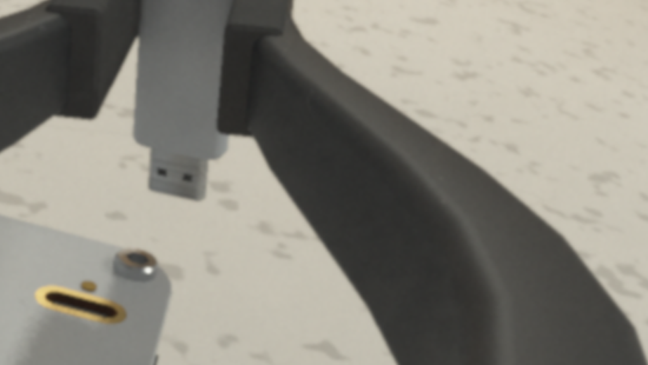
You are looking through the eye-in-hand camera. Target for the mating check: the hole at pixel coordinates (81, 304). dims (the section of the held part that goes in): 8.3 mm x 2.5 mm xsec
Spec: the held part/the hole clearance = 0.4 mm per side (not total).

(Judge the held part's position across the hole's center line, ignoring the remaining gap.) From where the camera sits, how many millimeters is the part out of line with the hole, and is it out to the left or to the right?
8.2 mm, to the right
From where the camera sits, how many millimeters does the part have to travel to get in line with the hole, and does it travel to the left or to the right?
8.2 mm, to the left
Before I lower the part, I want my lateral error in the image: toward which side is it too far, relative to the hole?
The right.
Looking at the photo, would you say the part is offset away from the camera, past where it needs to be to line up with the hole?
Yes
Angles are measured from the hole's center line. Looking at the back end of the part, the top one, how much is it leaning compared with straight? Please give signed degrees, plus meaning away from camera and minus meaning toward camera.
-3°
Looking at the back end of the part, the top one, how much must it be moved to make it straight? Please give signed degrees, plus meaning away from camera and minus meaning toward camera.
+3°
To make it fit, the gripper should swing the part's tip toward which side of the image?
Left
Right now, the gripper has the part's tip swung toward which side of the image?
Right
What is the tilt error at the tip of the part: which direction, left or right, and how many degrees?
Right, 10°
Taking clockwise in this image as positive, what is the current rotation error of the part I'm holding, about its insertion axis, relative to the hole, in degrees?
+13°
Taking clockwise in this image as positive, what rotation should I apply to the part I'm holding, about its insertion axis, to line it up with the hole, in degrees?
-13°
